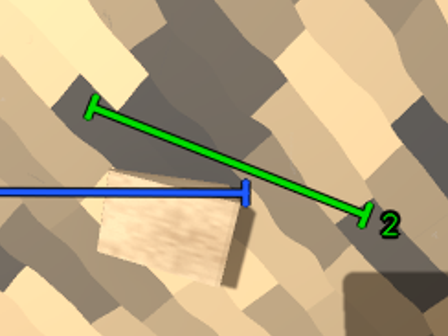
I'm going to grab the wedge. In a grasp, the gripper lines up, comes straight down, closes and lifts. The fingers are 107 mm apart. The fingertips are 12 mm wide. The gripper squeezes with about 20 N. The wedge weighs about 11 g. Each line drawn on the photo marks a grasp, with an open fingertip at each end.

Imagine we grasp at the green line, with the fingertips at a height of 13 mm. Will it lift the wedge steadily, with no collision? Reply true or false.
false
